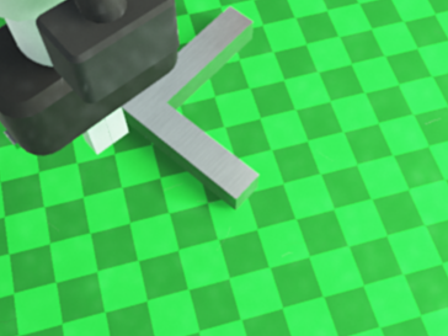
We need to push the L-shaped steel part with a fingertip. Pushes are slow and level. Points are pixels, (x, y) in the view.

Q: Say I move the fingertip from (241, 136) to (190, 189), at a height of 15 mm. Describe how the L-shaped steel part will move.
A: It slides, and turns clockwise by about 30° (seen from above).
